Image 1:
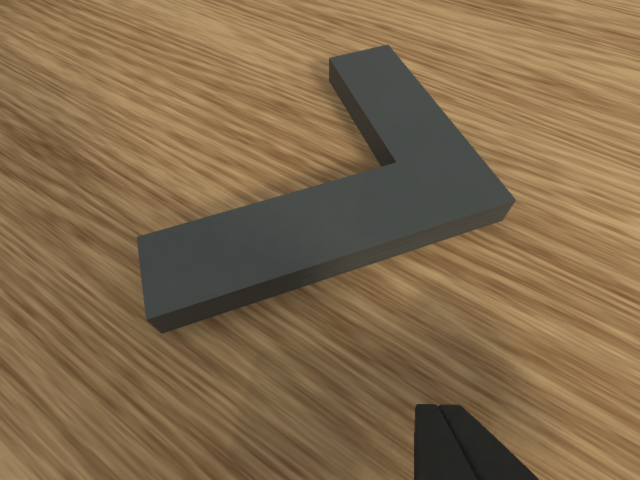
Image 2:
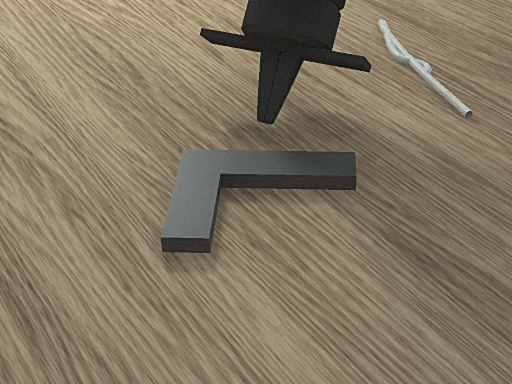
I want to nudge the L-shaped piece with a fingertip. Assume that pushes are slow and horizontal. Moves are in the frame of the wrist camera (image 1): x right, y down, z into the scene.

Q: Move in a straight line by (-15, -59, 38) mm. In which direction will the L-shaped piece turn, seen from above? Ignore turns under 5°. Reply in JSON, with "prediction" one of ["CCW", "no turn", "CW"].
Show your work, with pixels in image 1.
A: The push goes from (437, 414) to (362, 198).
In image 1, it goes mostly up.
The center of mass is at (355, 177).
The push's line passes through the center of mass.
Pushing up, through the center of mass, slides it with almost no turn.
Answer: {"prediction": "no turn"}

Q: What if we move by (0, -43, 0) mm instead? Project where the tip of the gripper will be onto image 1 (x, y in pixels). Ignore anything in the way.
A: (437, 245)
